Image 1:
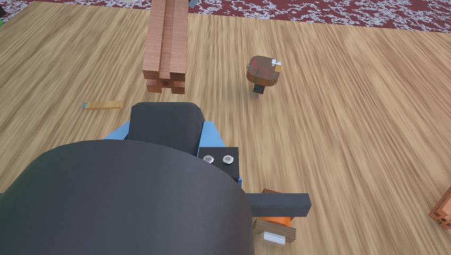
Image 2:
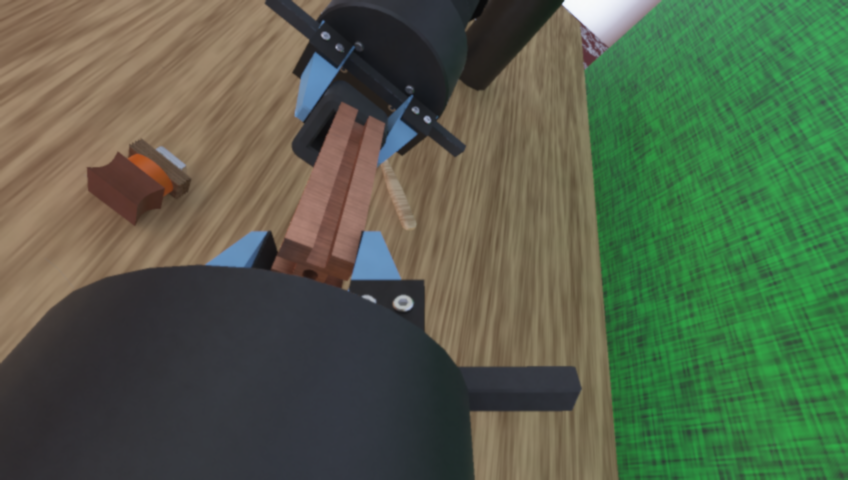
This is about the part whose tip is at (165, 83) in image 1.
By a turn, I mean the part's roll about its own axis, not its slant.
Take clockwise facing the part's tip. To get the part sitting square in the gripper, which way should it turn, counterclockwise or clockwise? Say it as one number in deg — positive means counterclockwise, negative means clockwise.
-28.9
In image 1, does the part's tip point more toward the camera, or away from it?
Toward
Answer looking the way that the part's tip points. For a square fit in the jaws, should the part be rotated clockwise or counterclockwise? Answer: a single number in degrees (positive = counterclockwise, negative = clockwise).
28.9
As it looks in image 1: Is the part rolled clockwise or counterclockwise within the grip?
Counterclockwise
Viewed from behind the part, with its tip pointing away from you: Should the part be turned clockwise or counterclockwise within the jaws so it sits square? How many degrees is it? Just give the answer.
28.9° counterclockwise
